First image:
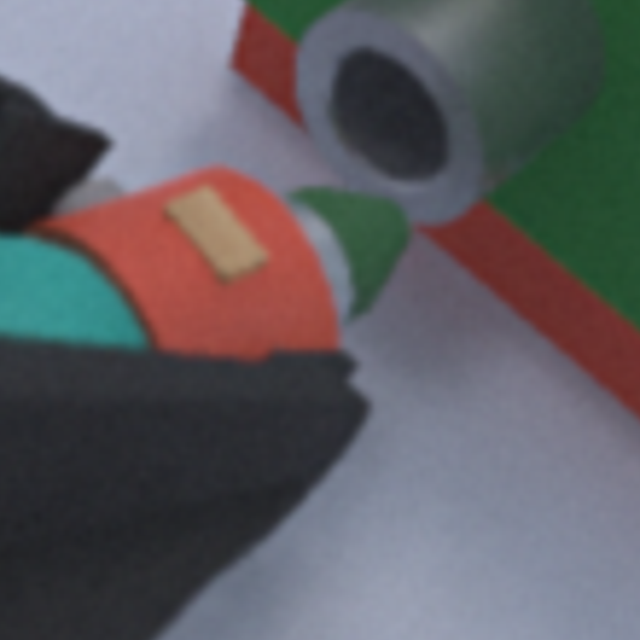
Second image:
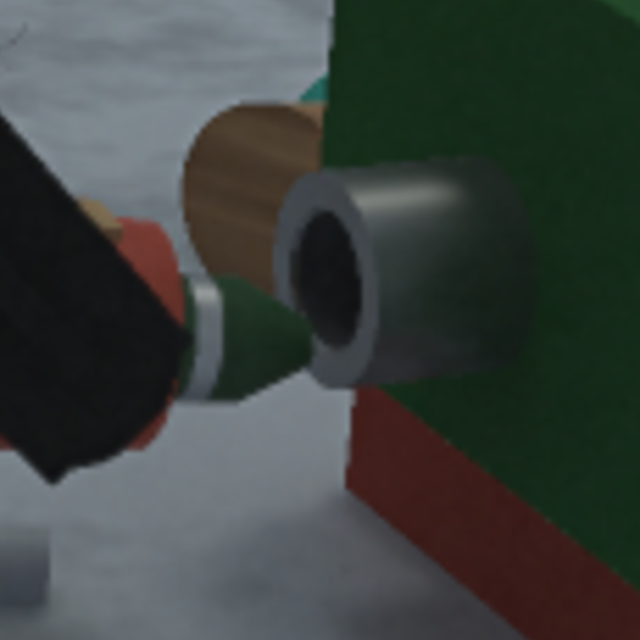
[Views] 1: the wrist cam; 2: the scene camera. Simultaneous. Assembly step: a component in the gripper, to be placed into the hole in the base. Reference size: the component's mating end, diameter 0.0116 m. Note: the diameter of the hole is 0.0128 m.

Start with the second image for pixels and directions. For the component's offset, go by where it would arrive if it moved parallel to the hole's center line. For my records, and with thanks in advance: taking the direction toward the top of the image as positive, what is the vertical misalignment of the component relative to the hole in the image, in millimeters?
-5.5 mm
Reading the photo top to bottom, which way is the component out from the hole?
Toward the bottom
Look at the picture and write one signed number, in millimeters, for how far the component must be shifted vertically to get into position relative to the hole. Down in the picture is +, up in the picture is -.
-5.5 mm
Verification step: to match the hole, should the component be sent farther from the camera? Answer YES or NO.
YES
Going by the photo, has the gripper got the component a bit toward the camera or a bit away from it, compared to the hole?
A bit toward the camera, 4.7 mm.
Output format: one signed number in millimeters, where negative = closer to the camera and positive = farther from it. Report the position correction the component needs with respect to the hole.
4.7
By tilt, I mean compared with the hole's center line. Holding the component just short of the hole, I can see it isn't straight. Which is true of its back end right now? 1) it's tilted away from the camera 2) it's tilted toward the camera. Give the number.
1
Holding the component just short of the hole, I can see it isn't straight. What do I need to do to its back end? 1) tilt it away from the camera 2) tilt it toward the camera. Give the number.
2
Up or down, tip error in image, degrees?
Down 9°
